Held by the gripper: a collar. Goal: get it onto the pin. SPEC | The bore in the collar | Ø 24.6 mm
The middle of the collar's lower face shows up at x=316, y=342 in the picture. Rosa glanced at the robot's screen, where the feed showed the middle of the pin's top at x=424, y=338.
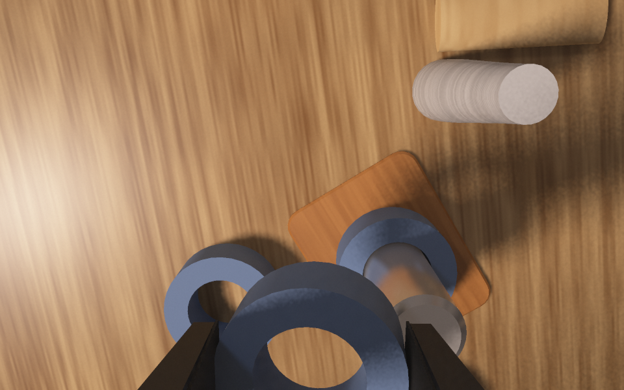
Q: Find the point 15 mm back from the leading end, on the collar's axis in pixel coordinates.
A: x=309, y=376
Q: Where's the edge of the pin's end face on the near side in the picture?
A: x=418, y=305
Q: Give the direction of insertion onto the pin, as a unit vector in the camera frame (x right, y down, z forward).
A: [0.00, -0.21, 0.98]
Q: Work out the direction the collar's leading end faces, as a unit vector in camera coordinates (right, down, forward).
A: [0.10, -0.21, 0.97]
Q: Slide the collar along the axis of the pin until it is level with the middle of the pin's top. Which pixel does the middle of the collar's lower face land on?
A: x=316, y=323
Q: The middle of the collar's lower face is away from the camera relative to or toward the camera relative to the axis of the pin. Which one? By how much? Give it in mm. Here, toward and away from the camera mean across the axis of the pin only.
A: Toward, 11 mm
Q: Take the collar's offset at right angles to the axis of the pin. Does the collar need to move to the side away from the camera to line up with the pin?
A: Yes
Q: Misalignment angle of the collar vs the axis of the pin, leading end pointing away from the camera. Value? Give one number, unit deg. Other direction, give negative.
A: 1
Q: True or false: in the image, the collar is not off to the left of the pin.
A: False
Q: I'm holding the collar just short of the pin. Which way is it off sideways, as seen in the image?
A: Left.
